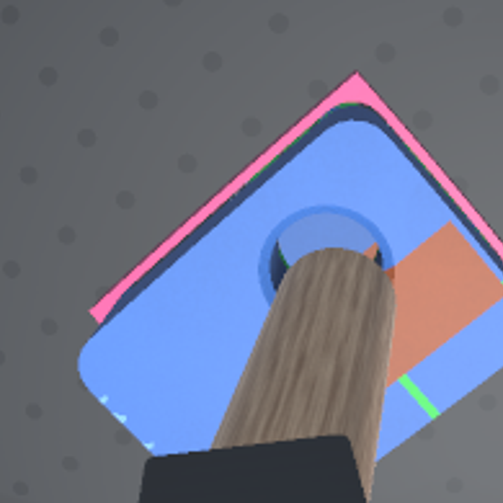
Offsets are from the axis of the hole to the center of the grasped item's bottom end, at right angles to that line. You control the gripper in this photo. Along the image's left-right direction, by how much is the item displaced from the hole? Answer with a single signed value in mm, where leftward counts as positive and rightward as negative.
-1.8 mm
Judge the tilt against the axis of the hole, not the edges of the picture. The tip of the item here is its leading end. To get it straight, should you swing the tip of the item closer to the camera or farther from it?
farther
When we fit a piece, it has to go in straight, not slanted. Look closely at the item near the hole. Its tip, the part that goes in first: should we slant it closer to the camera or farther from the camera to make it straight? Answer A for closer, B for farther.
B
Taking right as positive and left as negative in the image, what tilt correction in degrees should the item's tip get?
-5°
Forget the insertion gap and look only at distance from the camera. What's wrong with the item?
Too far from the camera.
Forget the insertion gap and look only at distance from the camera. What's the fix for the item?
Move it toward the camera.
